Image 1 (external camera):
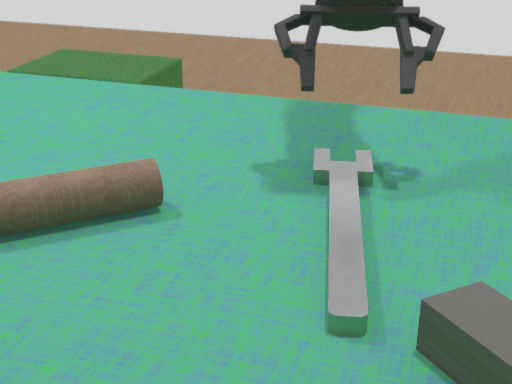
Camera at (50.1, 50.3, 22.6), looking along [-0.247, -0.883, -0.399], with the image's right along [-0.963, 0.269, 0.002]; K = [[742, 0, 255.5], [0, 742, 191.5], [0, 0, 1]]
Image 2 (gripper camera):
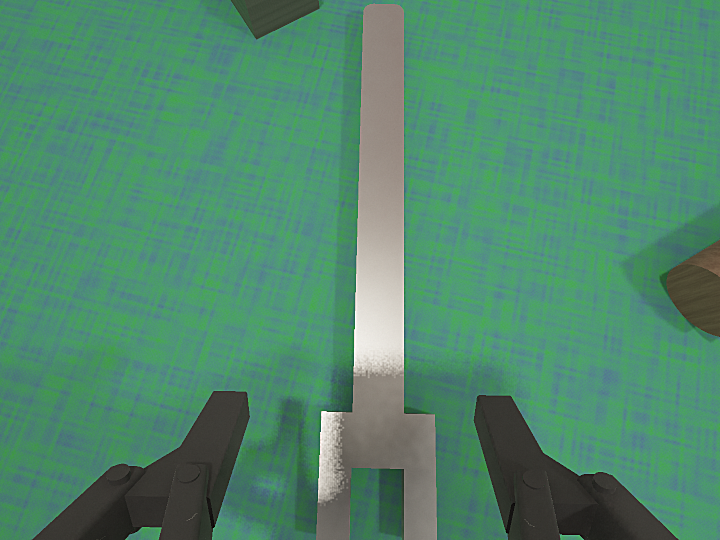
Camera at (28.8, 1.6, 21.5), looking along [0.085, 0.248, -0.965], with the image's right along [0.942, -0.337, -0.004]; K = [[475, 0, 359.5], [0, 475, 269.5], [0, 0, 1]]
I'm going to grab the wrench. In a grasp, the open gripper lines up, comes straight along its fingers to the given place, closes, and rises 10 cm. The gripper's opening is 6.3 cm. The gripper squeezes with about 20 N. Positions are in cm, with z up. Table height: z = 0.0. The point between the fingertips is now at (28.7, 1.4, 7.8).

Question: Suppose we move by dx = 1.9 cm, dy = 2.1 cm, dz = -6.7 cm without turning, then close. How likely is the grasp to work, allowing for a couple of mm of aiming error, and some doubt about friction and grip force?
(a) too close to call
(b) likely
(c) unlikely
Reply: a

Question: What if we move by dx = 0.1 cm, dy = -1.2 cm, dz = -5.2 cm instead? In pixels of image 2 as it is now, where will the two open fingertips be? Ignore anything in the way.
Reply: (290, 434) and (457, 437)

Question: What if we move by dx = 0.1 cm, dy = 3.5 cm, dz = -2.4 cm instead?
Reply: (239, 302) and (422, 305)

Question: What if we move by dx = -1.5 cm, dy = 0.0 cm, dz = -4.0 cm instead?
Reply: (232, 418) and (409, 421)

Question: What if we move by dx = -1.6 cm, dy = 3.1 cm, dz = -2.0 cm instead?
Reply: (189, 330) and (379, 333)

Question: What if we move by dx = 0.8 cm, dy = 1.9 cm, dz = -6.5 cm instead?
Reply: (290, 353) and (440, 355)

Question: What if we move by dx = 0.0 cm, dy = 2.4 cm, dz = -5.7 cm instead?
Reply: (264, 345) and (419, 347)
